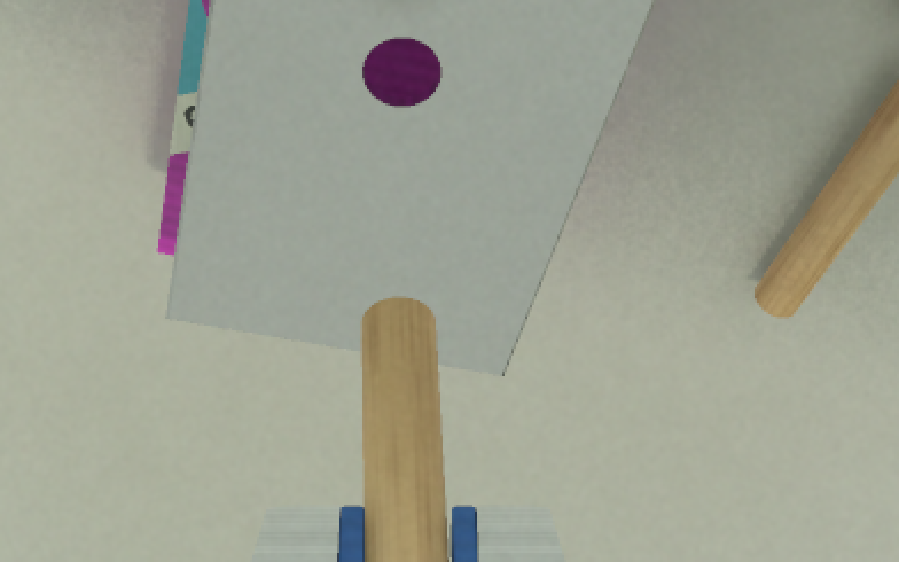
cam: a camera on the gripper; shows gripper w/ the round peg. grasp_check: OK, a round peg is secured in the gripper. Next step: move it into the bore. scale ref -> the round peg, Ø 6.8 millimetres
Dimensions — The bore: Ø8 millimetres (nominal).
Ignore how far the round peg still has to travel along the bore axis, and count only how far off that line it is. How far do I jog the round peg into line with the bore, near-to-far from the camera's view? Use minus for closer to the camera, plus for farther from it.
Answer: -5.1 mm

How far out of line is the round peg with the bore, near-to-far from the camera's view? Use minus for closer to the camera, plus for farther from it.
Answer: +5.1 mm

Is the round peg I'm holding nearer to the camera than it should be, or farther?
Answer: It's farther than it should be.

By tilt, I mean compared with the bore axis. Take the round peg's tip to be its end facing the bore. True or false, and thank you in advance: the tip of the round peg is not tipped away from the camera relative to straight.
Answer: True

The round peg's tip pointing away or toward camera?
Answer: toward

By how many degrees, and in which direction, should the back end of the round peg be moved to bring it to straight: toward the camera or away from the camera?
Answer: 2°, toward the camera

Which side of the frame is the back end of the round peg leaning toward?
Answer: Right

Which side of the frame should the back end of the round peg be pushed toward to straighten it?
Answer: Left

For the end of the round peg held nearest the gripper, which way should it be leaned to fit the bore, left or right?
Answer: left
